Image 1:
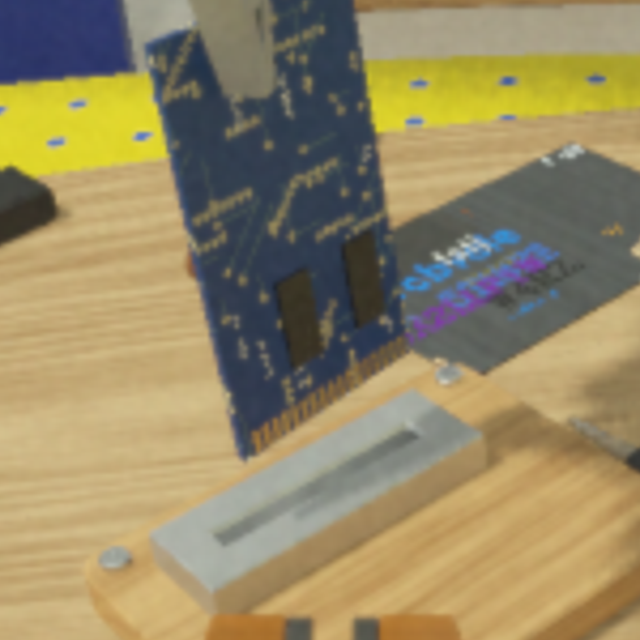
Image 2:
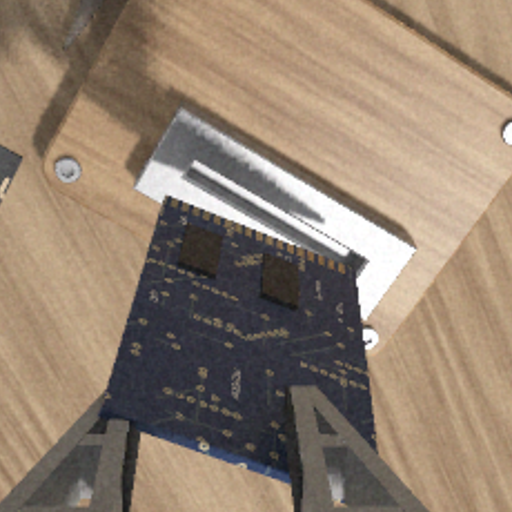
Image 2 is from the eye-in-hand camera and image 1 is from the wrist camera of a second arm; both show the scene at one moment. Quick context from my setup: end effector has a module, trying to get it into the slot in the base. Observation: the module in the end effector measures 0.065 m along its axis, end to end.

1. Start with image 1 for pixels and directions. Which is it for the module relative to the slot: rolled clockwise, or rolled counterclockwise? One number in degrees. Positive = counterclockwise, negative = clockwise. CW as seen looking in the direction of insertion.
9
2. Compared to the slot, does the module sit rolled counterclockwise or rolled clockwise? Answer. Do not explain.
Counterclockwise
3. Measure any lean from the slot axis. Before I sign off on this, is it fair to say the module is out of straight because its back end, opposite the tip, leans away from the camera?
Yes
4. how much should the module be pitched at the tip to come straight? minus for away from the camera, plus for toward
-6°
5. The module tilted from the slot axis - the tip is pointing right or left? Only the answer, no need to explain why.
Right
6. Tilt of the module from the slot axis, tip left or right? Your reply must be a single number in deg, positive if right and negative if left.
3
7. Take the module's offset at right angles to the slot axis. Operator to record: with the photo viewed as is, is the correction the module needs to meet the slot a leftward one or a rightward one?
Leftward
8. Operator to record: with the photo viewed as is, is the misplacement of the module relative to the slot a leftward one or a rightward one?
Rightward
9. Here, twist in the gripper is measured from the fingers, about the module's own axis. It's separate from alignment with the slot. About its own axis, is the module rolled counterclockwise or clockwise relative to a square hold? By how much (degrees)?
21° clockwise
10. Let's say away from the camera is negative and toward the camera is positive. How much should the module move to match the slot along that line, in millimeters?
+2.9 mm
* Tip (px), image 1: (328, 404)
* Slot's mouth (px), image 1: (319, 481)
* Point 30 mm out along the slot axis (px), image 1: (299, 322)
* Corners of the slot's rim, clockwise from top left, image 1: (212, 532), (407, 423), (421, 432), (225, 543)
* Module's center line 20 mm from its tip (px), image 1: (306, 289)
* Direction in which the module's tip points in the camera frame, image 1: [0.16, 0.81, 0.56]
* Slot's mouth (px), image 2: (277, 219)
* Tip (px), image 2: (260, 235)
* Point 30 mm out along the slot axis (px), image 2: (288, 278)
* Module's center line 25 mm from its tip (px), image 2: (255, 303)
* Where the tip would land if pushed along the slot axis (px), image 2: (257, 213)
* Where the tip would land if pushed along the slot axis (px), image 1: (336, 467)
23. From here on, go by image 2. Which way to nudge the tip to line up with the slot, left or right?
Right
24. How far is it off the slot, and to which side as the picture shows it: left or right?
3.6 mm to the left
